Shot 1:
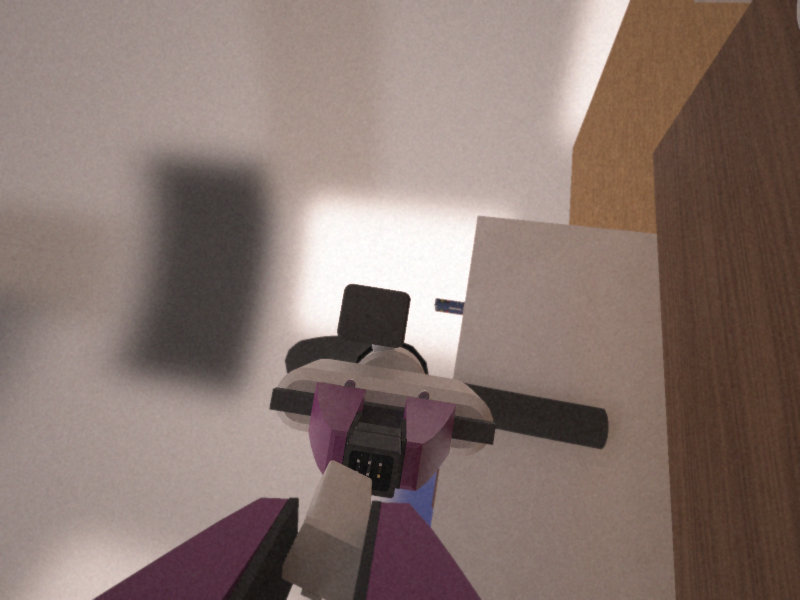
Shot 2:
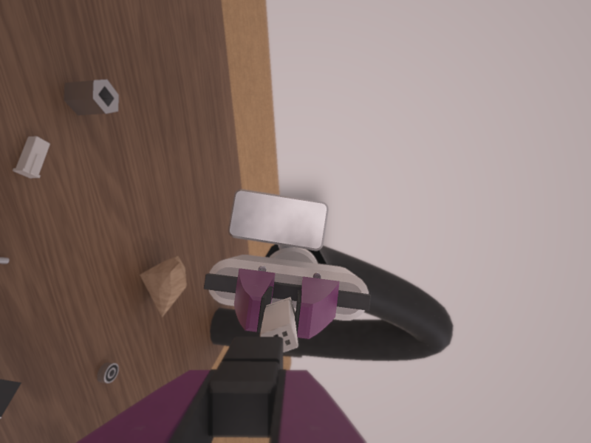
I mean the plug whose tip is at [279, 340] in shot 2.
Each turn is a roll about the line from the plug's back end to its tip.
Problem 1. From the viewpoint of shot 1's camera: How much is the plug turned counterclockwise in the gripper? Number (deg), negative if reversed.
-25
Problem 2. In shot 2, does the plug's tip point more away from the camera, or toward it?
toward
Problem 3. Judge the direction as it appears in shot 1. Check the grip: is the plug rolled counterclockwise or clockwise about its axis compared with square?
clockwise
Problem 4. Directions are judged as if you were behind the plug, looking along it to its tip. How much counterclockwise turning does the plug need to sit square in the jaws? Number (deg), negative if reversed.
25
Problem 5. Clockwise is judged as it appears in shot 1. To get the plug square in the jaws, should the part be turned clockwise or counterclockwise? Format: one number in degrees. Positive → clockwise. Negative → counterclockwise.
-25
